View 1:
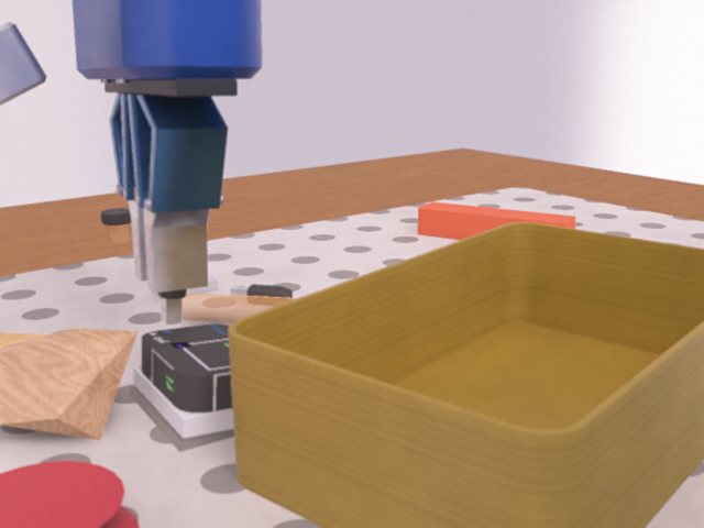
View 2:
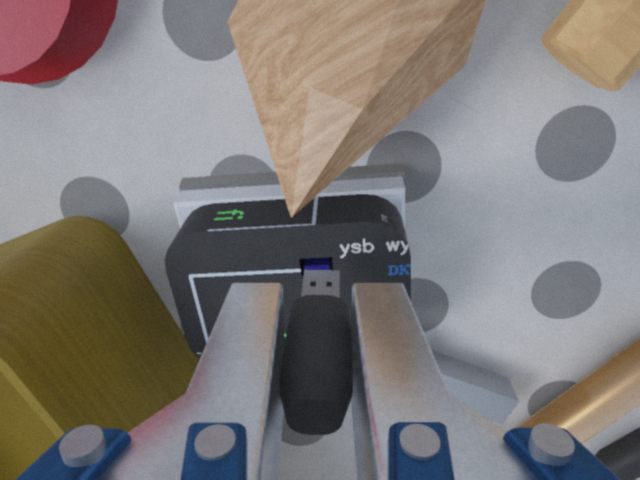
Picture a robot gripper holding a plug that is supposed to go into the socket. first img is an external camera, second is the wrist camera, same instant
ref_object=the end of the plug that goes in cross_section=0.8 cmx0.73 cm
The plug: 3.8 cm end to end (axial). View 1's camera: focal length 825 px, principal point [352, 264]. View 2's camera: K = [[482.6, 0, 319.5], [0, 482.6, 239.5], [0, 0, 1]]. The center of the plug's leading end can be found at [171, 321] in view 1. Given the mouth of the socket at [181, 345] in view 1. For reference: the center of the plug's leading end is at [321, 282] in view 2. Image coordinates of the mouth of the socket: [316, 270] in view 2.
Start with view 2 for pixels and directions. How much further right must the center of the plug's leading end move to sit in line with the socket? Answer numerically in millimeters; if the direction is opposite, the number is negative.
-1.4
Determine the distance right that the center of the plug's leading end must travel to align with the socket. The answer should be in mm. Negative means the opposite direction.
-1.4
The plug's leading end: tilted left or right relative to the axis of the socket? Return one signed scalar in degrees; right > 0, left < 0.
0
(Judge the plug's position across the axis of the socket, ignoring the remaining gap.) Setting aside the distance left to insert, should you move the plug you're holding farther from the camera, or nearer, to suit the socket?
Farther
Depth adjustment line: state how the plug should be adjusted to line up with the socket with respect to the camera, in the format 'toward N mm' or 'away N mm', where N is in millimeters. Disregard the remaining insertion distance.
away 4.0 mm
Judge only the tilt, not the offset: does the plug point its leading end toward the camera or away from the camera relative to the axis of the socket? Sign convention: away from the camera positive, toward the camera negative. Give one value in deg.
0
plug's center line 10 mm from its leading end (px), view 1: [172, 299]
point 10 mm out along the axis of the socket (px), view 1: [181, 323]
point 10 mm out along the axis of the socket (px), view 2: [315, 294]
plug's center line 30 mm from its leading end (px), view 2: [316, 380]
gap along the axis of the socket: 10.8 mm
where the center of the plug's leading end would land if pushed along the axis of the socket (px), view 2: [323, 257]
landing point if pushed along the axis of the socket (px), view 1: [171, 344]
